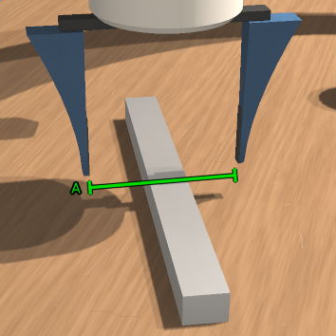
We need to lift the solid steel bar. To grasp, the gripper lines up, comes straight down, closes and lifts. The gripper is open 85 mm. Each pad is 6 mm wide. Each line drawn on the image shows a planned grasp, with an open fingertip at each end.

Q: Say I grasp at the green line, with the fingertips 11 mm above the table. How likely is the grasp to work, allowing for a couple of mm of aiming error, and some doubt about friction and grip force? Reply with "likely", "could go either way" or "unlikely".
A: likely
